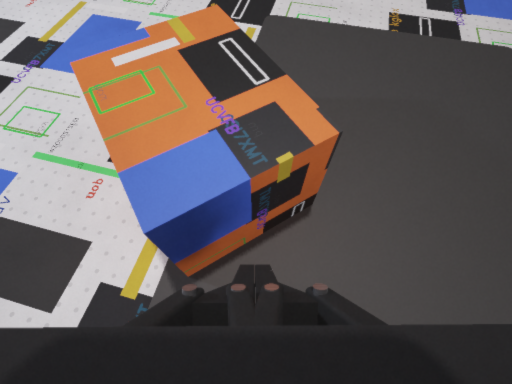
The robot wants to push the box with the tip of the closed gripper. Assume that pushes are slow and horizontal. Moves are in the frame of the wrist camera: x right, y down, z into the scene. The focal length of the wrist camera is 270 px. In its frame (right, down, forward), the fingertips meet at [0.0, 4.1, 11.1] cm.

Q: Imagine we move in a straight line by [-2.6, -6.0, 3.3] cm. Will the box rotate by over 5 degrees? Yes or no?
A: No

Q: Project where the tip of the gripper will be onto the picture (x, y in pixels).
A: [207, 155]

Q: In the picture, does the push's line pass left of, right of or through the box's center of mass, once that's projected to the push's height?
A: Through it

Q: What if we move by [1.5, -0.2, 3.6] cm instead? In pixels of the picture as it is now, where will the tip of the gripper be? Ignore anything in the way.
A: [282, 262]

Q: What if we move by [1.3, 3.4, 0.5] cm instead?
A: [284, 364]

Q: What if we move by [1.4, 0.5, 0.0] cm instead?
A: [288, 301]
